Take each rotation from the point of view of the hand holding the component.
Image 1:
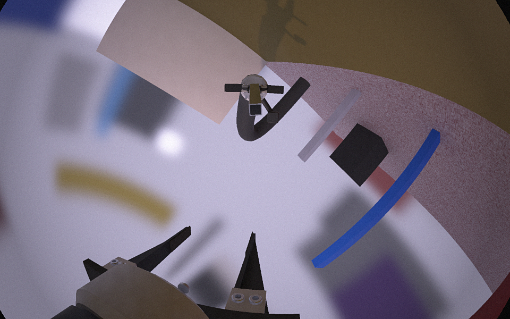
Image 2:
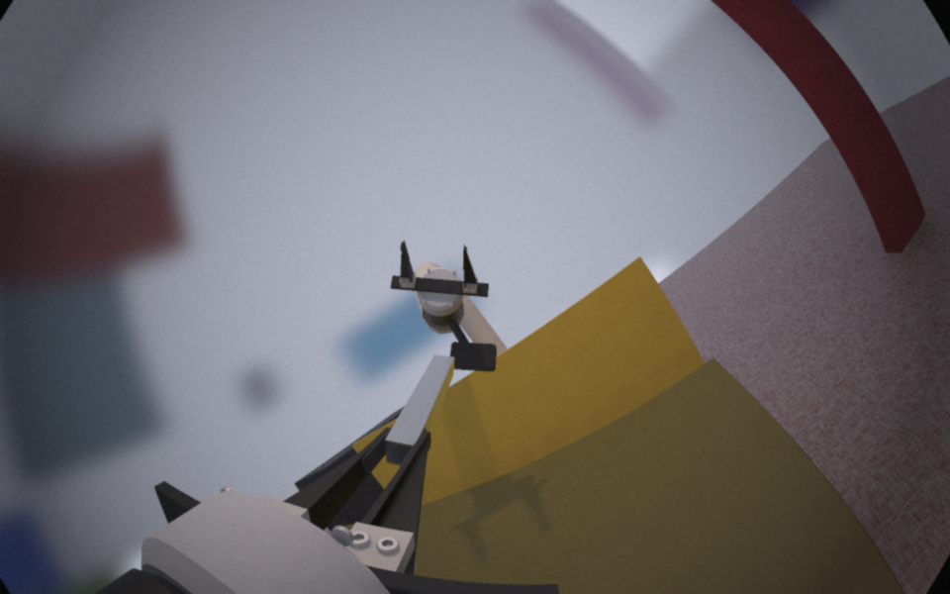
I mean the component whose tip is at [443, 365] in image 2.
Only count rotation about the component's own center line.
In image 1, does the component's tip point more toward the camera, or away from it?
Toward

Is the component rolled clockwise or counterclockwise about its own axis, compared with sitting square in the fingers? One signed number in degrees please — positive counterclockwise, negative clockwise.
-5
